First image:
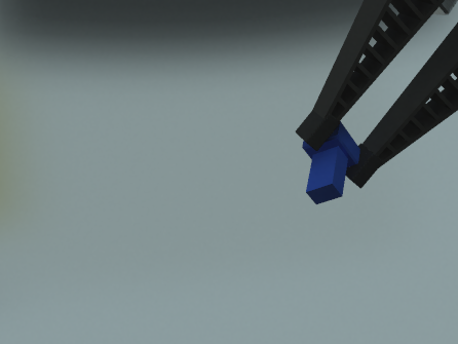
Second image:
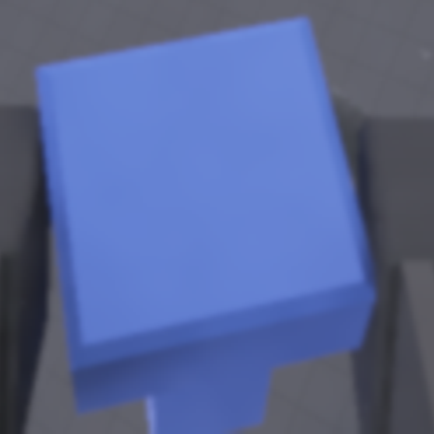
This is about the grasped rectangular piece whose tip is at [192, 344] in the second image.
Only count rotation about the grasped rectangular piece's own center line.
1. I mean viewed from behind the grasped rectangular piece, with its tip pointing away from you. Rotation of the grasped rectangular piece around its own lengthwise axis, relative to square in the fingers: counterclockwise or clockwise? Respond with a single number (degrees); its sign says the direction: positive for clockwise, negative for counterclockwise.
-13.4
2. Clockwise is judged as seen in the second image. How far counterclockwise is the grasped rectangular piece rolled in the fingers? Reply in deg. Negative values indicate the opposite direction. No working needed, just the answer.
13.4
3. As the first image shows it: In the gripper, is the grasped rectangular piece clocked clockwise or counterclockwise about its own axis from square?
Clockwise
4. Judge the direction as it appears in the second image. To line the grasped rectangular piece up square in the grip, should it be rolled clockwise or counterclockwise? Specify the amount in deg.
Clockwise, 13.4°
